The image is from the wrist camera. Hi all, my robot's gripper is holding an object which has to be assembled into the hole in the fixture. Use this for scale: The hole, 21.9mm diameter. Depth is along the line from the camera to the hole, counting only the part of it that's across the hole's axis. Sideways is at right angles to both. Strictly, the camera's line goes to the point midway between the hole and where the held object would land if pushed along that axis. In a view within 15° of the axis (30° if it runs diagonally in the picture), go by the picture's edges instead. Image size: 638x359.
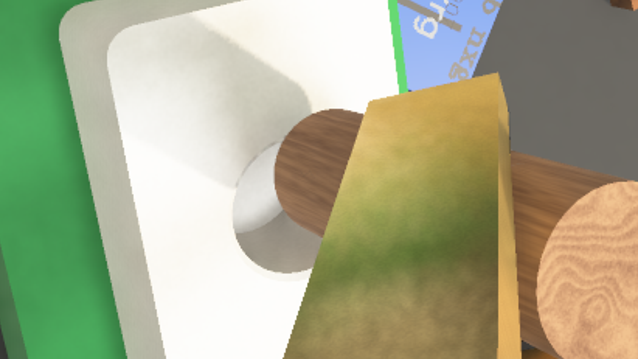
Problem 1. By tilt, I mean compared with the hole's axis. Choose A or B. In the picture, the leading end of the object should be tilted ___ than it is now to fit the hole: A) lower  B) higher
B
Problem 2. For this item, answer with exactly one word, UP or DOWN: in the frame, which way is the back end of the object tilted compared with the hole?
UP
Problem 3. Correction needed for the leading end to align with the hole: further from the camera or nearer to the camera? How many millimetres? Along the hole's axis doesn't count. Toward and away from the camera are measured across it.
4 mm further
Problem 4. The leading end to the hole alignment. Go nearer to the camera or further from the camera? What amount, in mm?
4 mm further
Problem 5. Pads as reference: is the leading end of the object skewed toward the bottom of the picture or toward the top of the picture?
down
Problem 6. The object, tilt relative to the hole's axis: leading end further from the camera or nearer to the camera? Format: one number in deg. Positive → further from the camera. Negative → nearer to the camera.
8
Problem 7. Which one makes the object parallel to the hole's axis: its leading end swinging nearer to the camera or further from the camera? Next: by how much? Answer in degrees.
8 degrees nearer
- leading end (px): (333, 171)
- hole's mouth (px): (300, 207)
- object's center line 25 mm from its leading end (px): (409, 200)
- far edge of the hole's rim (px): (352, 235)
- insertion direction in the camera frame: [-0.54, -0.20, 0.82]
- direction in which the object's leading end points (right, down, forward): [-0.47, -0.09, 0.88]
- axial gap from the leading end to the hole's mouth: 9 mm
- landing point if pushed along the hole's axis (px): (305, 156)
